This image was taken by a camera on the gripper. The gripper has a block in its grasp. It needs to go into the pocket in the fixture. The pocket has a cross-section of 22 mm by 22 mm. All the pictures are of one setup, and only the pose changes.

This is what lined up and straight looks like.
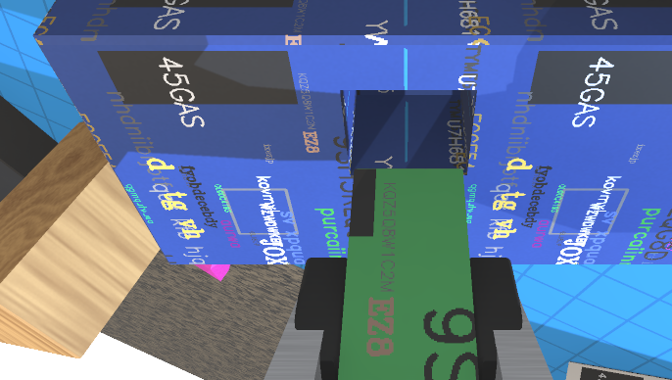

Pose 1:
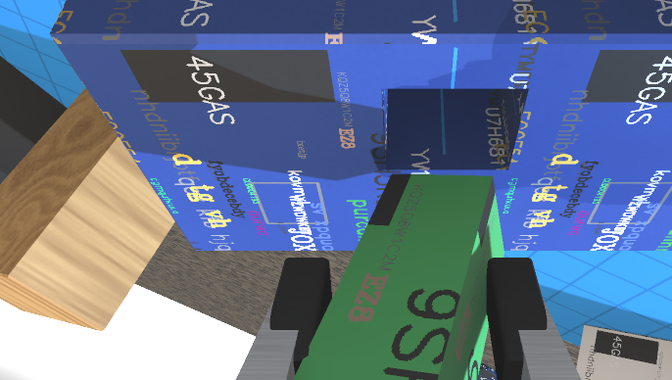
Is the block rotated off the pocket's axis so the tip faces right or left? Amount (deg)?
Right, 15°

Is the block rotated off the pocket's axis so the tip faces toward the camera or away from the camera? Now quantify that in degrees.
Away, 18°

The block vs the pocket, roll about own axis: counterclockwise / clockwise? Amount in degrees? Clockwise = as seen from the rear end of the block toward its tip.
Counterclockwise, 14°

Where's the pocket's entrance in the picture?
(450, 132)

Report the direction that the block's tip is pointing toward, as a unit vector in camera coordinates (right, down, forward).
[0.28, -0.59, 0.76]

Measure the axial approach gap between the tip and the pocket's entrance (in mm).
10.9 mm

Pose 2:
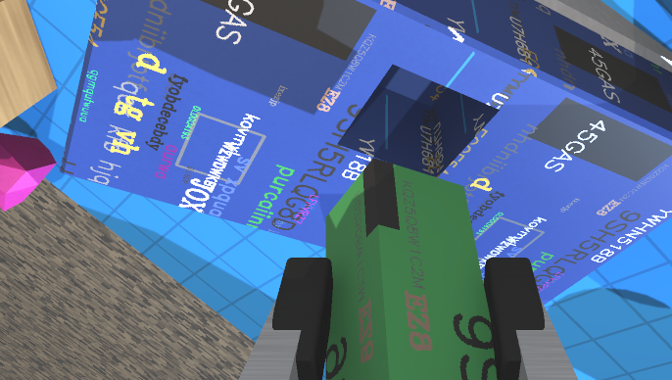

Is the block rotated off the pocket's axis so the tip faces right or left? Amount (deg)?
Left, 4°

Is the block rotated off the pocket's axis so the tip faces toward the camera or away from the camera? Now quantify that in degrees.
Toward, 1°

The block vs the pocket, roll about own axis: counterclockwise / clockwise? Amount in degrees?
Clockwise, 1°

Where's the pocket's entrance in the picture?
(416, 127)

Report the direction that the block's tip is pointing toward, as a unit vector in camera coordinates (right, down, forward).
[-0.09, -0.74, 0.67]

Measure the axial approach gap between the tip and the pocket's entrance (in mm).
18.6 mm

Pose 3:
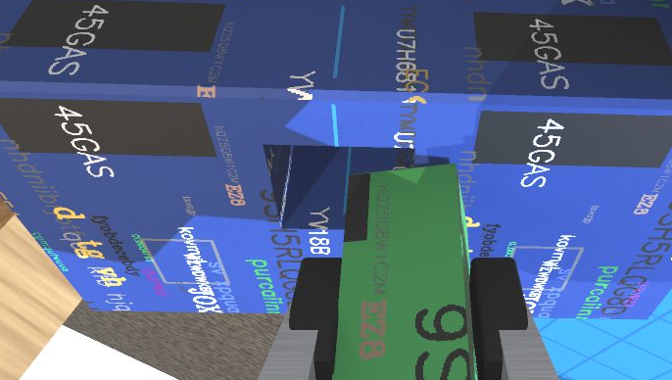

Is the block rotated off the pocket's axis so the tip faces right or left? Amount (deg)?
0°

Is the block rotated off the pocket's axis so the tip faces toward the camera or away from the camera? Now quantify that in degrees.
0°

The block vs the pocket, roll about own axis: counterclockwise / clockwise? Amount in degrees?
Counterclockwise, 12°

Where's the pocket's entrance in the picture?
(342, 191)

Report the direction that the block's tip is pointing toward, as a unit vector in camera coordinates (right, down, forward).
[0.00, -0.75, 0.66]

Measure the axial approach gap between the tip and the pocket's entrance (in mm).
0.2 mm
